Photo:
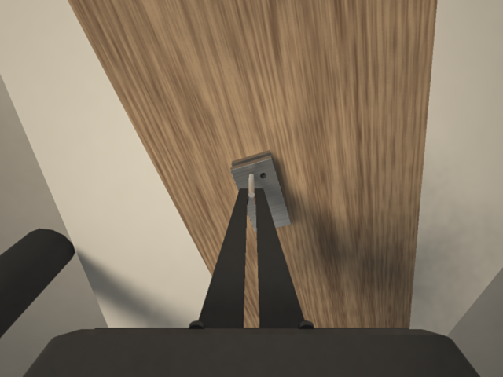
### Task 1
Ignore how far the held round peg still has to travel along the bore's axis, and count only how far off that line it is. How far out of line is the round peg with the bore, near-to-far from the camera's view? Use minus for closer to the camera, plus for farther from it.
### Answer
-1.9 mm
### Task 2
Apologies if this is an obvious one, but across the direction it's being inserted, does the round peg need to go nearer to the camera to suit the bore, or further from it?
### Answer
further
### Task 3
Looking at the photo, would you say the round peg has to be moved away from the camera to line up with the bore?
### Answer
Yes
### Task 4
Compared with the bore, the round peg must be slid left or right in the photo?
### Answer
Right
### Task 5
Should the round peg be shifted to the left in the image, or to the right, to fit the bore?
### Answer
It should be shifted to the right.
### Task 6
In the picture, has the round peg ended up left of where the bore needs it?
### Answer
Yes
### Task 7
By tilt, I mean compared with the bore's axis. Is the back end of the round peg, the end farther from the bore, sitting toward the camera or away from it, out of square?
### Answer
Toward the camera
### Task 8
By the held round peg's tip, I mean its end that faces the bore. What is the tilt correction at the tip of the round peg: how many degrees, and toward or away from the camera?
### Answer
3° toward the camera
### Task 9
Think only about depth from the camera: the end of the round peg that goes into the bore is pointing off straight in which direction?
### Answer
Away from the camera
